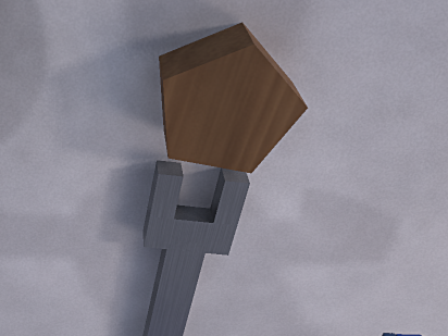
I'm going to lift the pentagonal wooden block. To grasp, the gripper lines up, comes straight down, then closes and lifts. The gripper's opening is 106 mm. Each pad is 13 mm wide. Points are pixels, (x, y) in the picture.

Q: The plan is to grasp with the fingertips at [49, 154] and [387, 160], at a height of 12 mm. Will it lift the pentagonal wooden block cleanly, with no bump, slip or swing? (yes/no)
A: yes
